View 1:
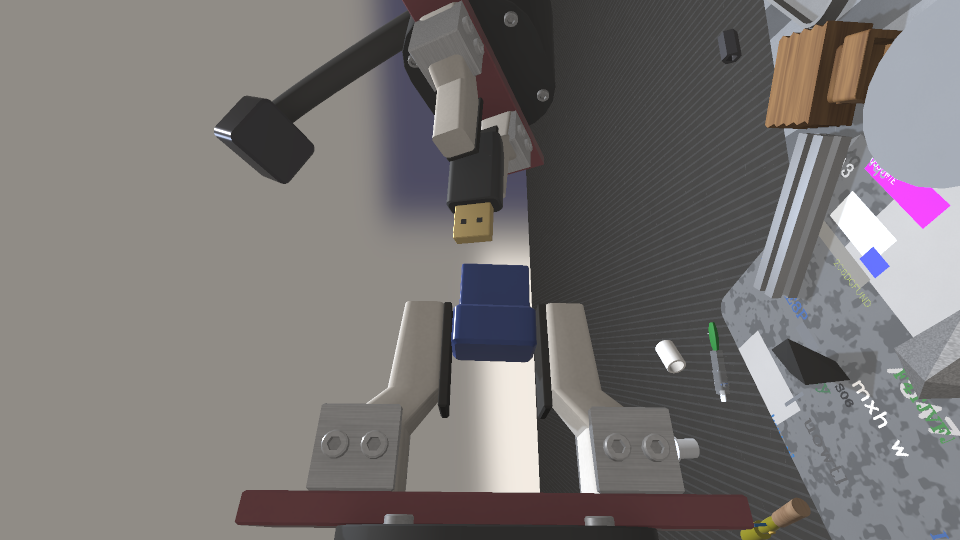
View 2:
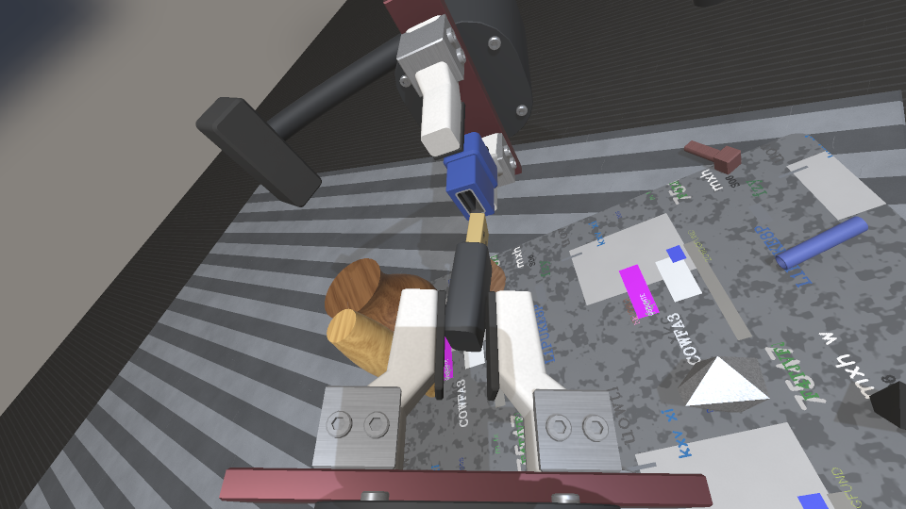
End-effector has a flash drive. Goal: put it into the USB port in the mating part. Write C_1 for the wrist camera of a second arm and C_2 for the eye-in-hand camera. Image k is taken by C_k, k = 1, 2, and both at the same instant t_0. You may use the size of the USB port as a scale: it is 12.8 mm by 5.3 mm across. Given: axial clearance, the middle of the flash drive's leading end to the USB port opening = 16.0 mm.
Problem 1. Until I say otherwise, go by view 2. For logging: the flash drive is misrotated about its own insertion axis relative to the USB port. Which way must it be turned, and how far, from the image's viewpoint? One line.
counterclockwise 16 degrees
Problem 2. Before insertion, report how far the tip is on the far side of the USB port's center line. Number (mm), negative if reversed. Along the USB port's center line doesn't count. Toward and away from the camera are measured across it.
-8.9
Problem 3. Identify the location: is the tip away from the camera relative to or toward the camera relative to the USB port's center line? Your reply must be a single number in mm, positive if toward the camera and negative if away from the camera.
+8.9
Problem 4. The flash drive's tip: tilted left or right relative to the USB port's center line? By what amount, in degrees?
Right, 7°
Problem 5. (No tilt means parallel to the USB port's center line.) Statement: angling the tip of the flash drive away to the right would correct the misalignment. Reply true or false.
false
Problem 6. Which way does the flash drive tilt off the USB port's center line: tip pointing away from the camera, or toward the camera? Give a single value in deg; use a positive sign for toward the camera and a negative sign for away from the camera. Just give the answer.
+4
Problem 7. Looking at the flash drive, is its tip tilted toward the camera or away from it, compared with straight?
toward
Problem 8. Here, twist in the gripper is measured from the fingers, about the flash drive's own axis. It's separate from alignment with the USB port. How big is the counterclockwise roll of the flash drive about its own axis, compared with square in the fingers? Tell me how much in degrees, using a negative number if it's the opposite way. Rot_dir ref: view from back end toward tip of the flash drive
+11
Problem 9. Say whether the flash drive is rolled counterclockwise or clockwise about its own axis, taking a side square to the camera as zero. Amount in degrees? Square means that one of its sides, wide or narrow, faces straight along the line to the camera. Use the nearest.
Counterclockwise, 12°
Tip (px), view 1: (472, 239)
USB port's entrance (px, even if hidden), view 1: (494, 273)
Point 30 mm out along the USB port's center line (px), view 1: (496, 193)
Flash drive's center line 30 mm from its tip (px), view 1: (477, 162)
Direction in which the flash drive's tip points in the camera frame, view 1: [-0.04, 0.92, -0.39]
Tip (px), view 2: (479, 223)
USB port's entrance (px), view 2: (470, 203)
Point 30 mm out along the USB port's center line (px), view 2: (470, 276)
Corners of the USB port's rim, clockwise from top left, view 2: (456, 194), (470, 189), (484, 211), (471, 215)
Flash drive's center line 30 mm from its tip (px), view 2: (467, 312)
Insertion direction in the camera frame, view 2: [0.03, -0.84, 0.55]
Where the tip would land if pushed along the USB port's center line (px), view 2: (479, 185)
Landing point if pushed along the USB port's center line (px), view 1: (470, 283)
